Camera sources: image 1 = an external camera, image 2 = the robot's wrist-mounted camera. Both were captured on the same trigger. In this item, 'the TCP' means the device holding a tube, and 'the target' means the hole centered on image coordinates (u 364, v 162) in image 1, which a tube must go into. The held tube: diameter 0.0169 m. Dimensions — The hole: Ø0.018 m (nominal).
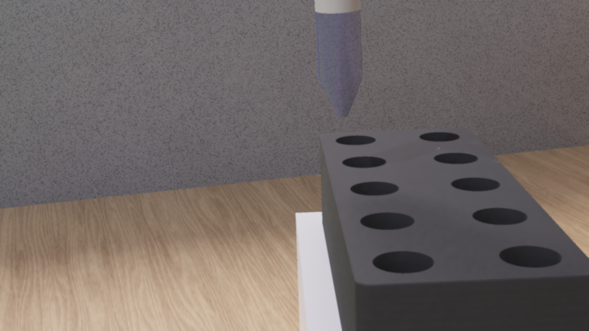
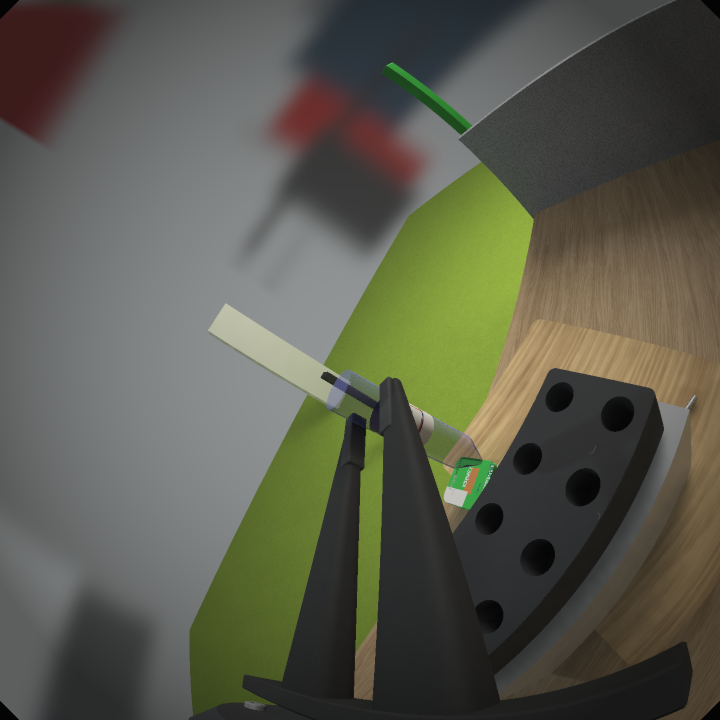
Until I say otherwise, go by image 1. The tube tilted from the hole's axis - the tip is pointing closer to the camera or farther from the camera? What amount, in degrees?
3° farther
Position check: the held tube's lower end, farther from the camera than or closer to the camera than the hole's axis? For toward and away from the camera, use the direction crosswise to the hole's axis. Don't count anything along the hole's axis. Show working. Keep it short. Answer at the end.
Image 1: tip at [342, 115], hole at [364, 162]
Image 2: tip at [479, 461], hole at [527, 458]
Let g be the gap along the axis, d the offset away from image 1's camera, and s the offset to the right in image 1
s ≈ -8.3 mm
In image 1 it looks 18.1 mm out along the axis: 0.96 g + 0.26 d = 18.1
In image 2 it looks 14.8 mm across the axis (down is positive): -1.0 d - 0.02 s = 14.8
Solving: g = 22.8 mm, d = -14.6 mm
Answer: Closer
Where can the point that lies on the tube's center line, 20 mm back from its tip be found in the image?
[340, 65]
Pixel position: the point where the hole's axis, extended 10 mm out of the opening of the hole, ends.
[363, 138]
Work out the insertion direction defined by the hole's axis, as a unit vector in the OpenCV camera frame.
[0.03, 0.96, 0.26]
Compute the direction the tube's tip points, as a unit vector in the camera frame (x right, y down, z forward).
[0.06, 0.95, 0.31]
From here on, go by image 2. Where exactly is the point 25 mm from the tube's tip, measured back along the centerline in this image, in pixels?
[445, 444]
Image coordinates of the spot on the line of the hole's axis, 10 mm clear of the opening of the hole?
[518, 452]
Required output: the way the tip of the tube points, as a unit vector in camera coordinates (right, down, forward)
[0.82, 0.48, 0.31]
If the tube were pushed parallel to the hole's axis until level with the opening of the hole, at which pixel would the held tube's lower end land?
[502, 474]
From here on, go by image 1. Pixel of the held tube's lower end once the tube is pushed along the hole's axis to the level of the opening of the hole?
[343, 172]
